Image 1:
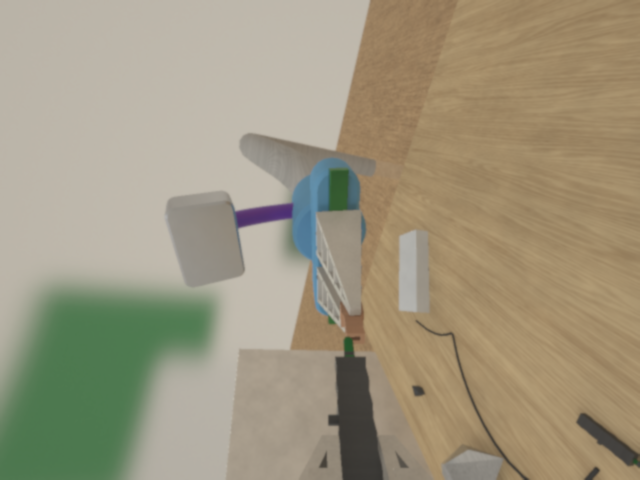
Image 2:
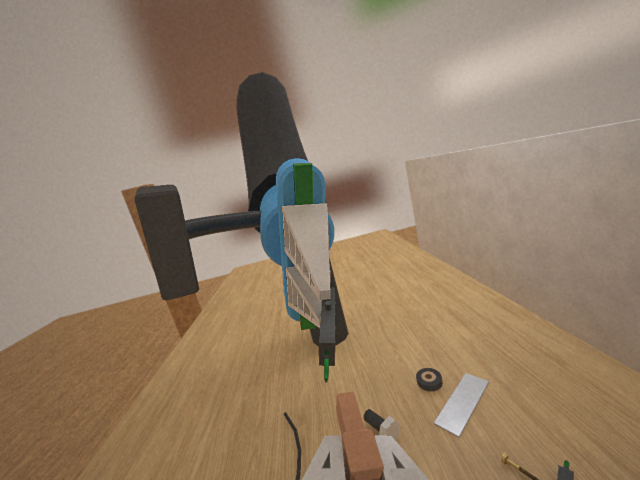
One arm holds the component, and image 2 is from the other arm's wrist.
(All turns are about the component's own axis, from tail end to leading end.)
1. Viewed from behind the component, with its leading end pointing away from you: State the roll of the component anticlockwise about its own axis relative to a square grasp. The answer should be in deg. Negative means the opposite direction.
0
